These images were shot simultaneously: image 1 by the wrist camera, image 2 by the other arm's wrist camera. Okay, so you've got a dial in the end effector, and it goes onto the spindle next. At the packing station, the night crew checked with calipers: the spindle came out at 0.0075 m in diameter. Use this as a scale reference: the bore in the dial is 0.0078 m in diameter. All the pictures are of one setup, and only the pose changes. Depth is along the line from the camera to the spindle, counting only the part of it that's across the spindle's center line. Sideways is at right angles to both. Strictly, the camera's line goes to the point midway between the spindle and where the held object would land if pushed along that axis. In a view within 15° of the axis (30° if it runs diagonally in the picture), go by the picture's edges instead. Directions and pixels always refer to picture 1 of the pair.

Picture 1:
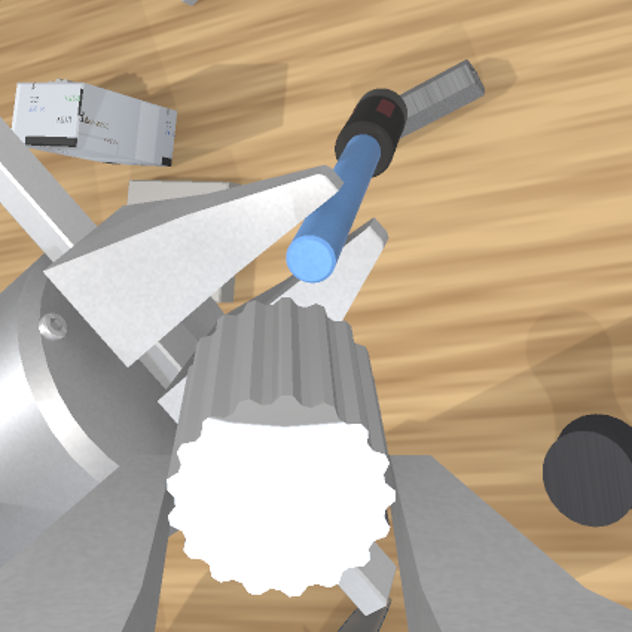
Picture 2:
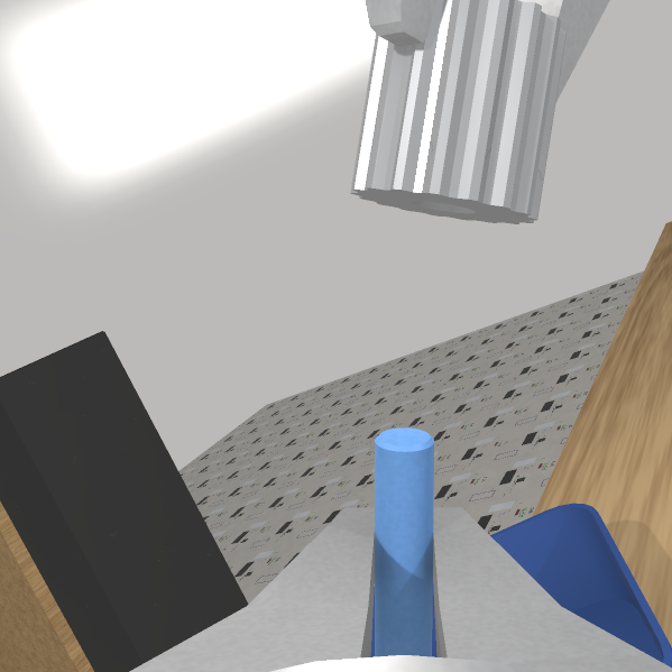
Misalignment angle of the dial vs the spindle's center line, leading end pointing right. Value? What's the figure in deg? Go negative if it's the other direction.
-11.3
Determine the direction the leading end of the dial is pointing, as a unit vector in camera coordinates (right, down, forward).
[0.00, -0.24, 0.97]
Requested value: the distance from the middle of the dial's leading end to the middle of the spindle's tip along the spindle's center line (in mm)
29

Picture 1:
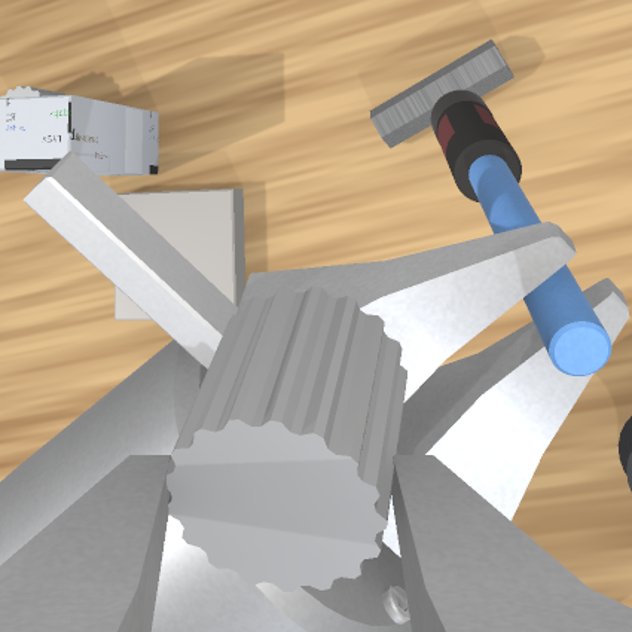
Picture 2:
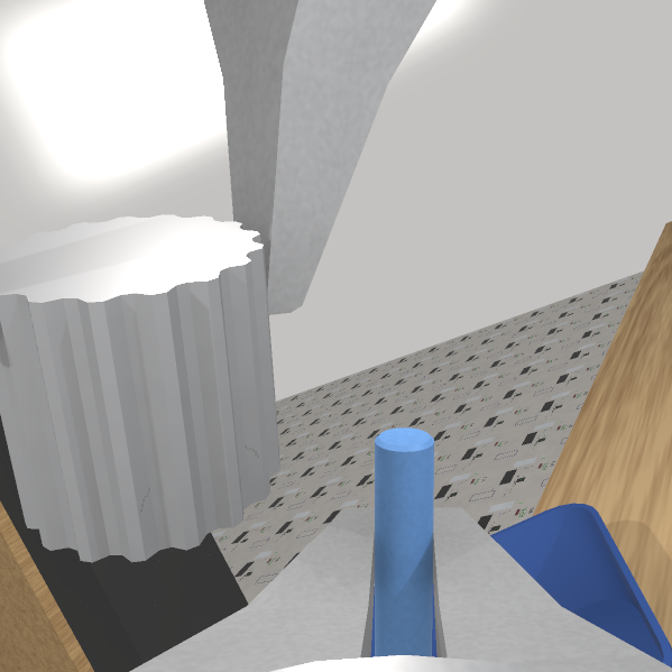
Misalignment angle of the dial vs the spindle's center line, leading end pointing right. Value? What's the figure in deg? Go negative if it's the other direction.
11.6
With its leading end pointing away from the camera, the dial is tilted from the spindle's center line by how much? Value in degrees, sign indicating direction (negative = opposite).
-5.8
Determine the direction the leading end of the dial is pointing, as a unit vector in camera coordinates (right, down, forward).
[0.21, -0.41, 0.89]
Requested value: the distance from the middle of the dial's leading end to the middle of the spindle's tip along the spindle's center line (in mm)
5

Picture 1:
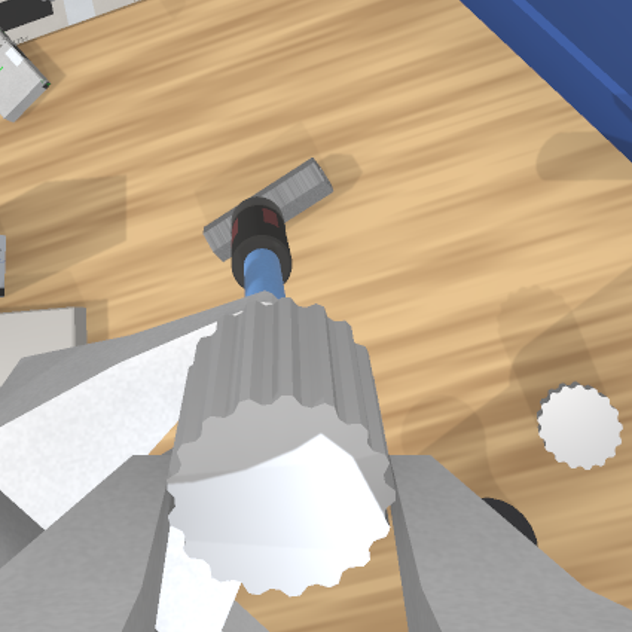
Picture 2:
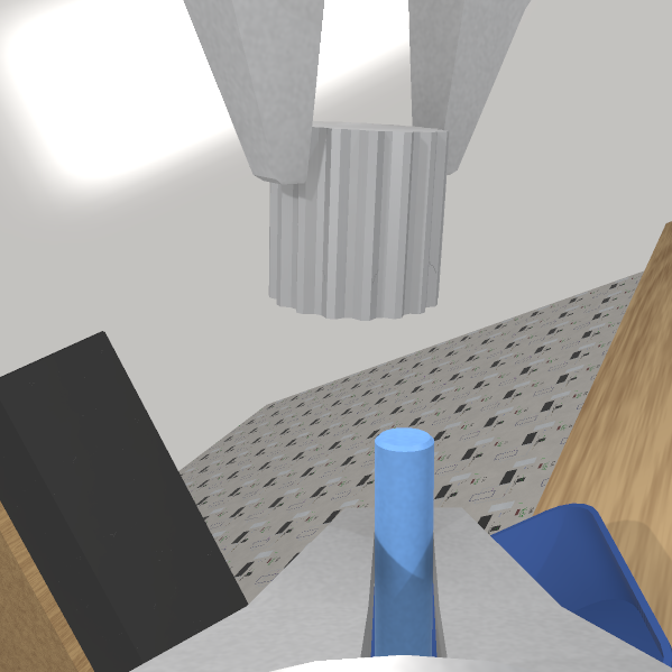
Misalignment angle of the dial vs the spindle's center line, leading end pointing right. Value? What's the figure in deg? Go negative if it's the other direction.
3.5
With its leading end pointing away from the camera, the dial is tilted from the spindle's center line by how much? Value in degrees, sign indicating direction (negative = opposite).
-6.3
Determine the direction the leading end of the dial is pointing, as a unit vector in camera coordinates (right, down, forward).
[0.00, -0.24, 0.97]
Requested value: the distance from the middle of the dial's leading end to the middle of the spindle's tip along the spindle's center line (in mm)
17

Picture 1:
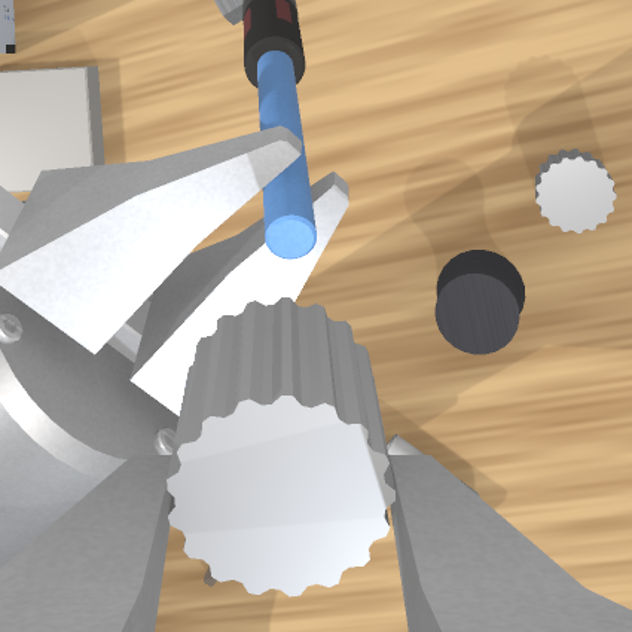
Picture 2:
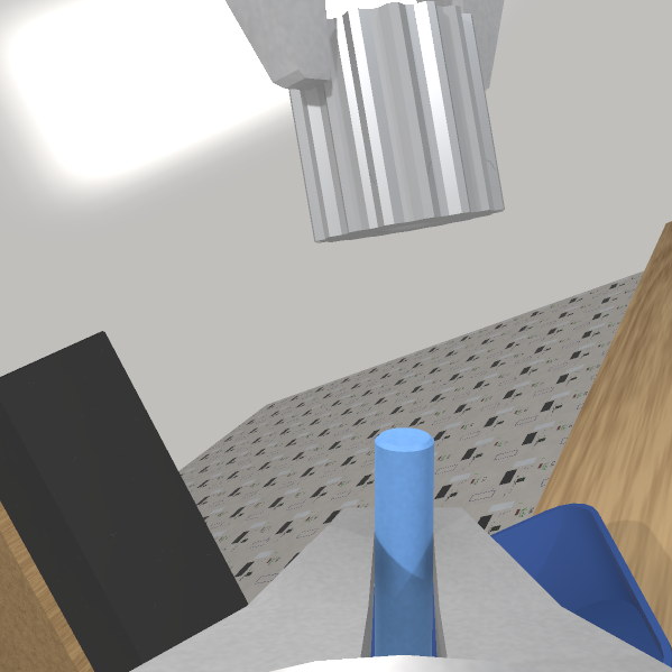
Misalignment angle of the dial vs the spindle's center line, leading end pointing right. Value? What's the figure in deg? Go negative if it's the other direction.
1.6
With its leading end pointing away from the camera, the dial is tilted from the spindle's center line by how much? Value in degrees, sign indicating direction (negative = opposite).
11.8
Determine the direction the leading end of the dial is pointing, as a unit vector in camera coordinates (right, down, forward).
[0.00, -0.24, 0.97]
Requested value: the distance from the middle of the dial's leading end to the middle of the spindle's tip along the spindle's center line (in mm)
27

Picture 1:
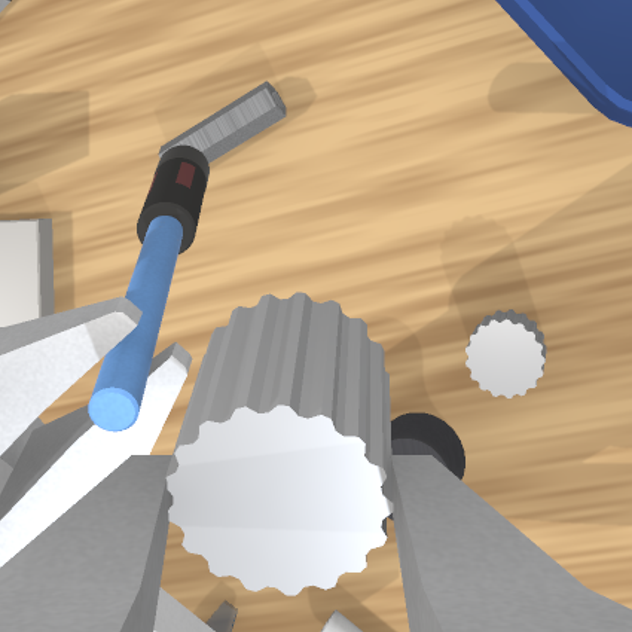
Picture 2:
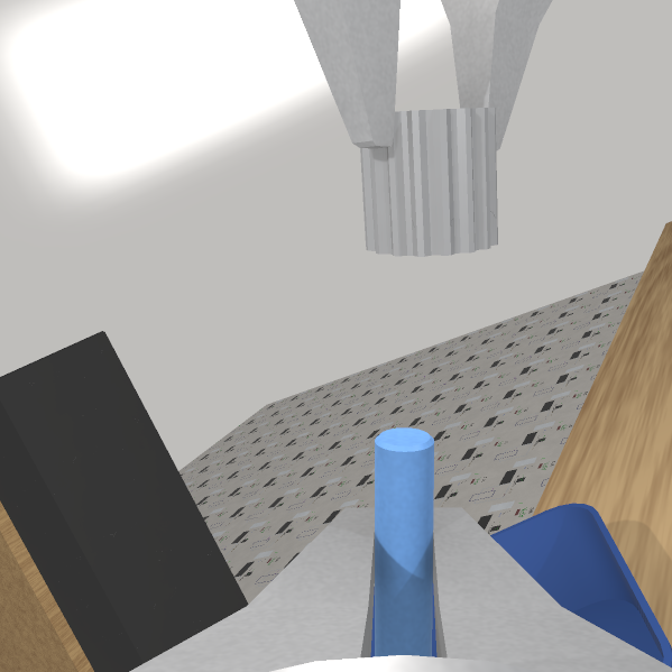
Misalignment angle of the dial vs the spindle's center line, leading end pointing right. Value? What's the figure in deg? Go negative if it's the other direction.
5.1
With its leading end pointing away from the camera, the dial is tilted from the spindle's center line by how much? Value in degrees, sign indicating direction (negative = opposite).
-1.9
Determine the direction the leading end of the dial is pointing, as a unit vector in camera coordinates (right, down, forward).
[0.10, -0.31, 0.95]
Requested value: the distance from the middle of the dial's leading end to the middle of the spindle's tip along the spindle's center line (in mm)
22
